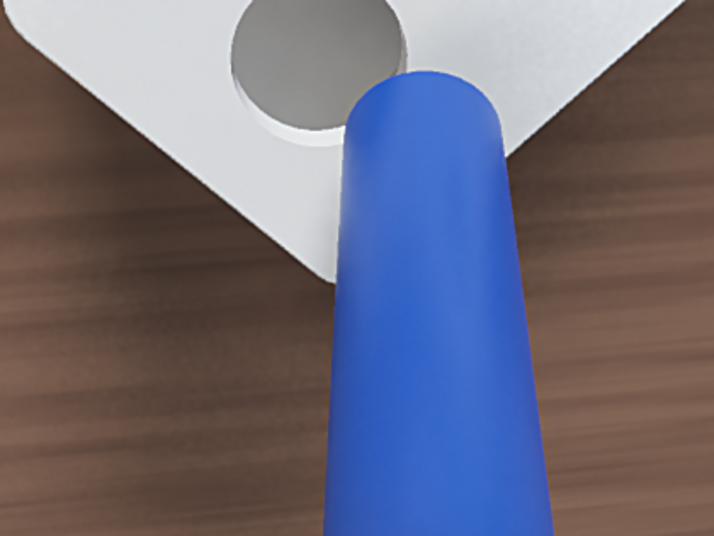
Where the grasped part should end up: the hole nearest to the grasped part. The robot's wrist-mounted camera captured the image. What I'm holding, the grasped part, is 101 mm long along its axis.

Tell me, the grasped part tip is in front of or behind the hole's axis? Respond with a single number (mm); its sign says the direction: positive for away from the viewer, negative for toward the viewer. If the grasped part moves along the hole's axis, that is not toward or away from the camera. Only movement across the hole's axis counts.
10.0
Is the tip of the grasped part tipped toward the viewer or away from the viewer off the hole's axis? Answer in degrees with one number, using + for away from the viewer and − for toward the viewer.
-7.1
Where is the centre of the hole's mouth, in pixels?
x=320, y=63
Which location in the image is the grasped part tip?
x=422, y=143
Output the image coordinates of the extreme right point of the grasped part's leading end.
x=501, y=126
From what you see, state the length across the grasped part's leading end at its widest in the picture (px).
159 px
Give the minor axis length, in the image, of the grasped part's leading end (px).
135 px
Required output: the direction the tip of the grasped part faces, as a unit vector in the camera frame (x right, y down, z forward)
[0.00, -0.76, 0.65]
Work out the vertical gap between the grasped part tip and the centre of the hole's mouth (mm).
8.4 mm
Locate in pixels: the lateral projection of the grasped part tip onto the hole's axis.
x=326, y=90
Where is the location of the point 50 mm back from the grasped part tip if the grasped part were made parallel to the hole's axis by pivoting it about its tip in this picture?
x=519, y=403
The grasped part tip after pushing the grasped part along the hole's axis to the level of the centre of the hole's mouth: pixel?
x=412, y=114
